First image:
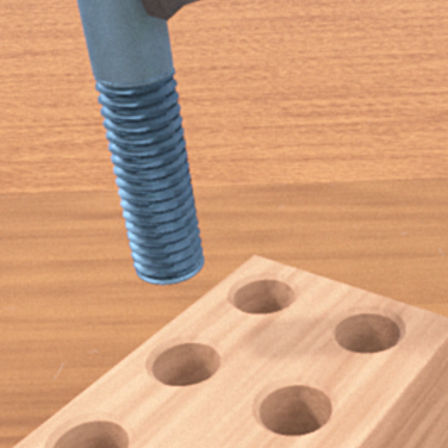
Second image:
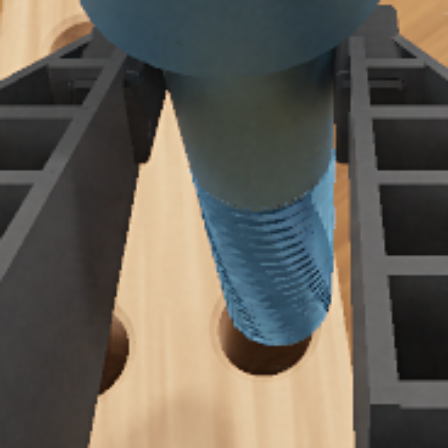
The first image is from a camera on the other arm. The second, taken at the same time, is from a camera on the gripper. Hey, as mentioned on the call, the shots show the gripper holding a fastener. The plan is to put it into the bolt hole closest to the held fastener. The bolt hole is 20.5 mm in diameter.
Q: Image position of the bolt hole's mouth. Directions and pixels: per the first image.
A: (185, 359)
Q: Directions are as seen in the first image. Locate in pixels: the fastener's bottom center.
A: (170, 267)
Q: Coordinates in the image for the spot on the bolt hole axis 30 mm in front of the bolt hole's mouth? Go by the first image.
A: (170, 276)
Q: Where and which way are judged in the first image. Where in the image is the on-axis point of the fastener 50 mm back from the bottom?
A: (138, 97)
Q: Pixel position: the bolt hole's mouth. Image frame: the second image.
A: (265, 324)
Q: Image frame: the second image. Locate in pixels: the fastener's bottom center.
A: (279, 294)
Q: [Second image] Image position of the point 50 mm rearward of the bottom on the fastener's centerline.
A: (263, 167)
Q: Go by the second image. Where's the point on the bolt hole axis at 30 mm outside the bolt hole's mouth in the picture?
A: (255, 273)
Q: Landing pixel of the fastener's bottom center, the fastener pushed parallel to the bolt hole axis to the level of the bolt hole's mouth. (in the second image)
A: (285, 343)
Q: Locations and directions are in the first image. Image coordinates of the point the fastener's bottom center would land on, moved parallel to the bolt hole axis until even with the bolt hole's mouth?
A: (185, 347)
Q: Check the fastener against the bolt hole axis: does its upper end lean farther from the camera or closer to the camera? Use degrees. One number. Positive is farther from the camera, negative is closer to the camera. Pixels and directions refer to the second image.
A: 0
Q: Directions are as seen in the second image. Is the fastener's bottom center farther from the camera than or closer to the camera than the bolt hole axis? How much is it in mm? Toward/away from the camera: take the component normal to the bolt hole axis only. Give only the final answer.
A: closer, 4.6 mm
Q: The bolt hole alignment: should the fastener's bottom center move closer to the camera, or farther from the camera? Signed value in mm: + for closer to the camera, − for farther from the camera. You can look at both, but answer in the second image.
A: -4.6
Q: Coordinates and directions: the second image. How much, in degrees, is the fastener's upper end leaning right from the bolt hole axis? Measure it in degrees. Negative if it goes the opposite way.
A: 0
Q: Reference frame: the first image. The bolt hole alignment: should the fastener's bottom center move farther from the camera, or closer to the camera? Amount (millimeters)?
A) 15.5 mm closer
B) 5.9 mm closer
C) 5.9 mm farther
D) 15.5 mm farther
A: B
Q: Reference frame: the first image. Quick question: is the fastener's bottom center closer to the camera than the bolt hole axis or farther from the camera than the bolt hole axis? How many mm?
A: farther, 5.9 mm
